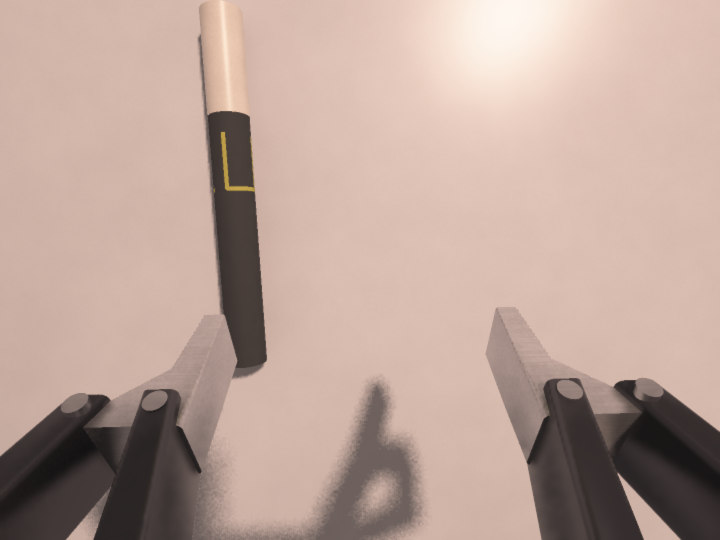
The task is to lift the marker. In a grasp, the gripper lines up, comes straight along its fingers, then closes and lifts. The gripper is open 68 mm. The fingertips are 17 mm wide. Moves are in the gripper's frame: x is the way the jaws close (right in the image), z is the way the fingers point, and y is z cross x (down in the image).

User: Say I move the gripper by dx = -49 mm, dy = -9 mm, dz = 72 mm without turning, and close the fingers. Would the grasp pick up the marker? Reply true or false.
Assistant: true

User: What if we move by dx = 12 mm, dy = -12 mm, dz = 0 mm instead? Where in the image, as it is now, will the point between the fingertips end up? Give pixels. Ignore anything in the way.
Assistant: (407, 297)

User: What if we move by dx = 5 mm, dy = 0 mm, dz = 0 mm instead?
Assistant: (381, 335)

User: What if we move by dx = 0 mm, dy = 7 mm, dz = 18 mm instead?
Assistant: (360, 310)

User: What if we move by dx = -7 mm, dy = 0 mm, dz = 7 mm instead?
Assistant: (335, 319)

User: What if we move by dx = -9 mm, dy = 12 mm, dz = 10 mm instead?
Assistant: (332, 342)

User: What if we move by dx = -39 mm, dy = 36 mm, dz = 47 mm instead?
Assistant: (265, 320)
